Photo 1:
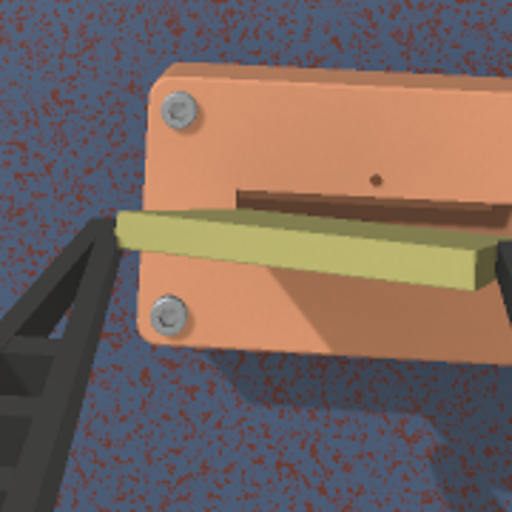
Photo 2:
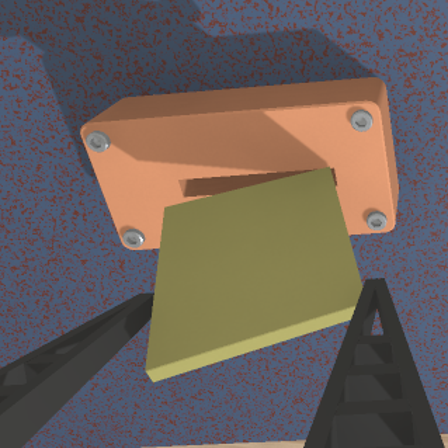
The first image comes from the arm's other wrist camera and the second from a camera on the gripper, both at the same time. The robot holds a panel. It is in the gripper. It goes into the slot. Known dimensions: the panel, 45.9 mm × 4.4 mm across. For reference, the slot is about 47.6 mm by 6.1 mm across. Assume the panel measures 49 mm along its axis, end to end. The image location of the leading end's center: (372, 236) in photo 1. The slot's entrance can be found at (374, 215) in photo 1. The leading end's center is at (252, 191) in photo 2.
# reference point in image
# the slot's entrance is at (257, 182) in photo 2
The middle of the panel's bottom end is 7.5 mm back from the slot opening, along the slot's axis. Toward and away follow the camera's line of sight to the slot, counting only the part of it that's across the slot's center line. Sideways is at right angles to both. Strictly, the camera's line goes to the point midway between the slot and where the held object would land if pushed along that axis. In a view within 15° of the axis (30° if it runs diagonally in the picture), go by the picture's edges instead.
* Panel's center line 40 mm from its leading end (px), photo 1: (305, 246)
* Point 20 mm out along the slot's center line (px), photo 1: (386, 250)
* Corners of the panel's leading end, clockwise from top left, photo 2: (164, 206), (329, 166), (332, 177), (169, 217)
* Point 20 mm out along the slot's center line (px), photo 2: (235, 221)
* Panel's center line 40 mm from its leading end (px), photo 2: (260, 305)
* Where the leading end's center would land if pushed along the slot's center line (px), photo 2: (259, 178)
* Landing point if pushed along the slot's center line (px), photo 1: (369, 224)
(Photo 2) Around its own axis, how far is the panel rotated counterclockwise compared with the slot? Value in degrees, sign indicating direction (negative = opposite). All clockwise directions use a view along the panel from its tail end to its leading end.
0
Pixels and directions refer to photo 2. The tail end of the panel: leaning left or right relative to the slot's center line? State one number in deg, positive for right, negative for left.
22
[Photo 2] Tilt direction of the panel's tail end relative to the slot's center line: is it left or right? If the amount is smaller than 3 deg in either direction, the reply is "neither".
Right
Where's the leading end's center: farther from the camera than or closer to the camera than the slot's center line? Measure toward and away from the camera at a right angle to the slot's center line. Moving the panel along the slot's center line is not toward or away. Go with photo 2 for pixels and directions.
Closer
